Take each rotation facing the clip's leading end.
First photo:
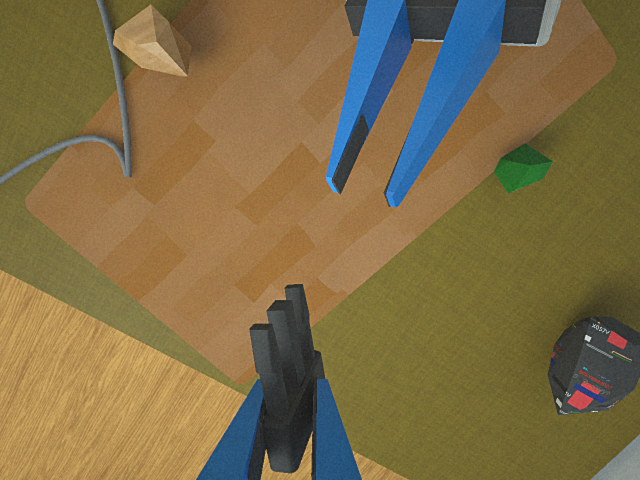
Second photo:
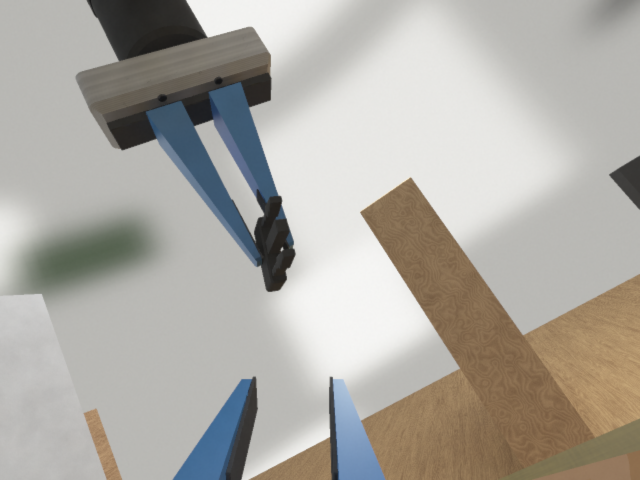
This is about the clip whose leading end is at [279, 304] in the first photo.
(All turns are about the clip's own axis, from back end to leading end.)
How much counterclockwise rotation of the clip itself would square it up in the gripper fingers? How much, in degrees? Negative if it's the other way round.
15
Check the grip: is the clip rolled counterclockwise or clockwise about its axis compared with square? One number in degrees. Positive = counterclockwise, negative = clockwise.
-15
